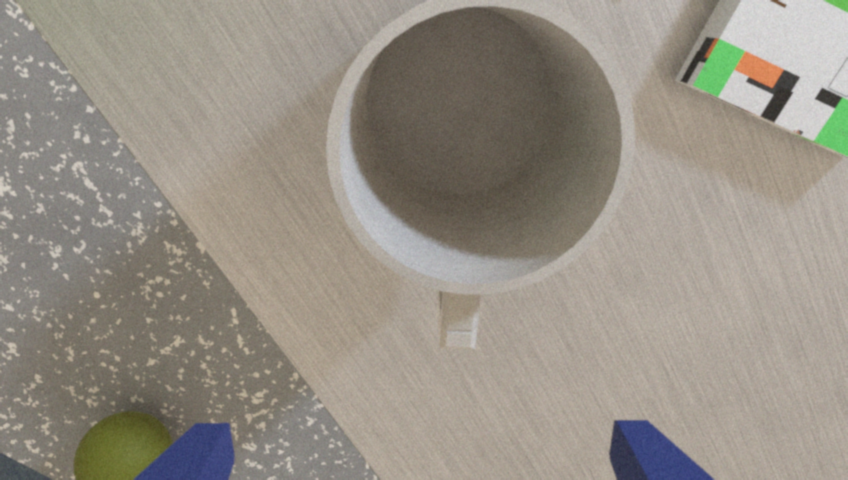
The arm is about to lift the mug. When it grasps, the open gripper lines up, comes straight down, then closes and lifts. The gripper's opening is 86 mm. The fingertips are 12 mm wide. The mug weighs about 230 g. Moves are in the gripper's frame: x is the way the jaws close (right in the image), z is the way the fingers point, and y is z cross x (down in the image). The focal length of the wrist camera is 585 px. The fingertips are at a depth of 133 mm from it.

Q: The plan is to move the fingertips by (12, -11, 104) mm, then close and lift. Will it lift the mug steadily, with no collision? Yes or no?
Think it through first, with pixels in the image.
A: Open fingertips: (339, 228) and (562, 227)
Their height above the table: 33 mm
Way in: clear.
The fingers overlap it by 57 mm from their tips.
Width at the pads: 56 mm
Once gripped, the pads press on it head-on.
Weight: about 230 g
Center of mass: (464, 138), 33 mm horizontally from the middle of where it's gripped
The pads can hold that.
Answer: Yes
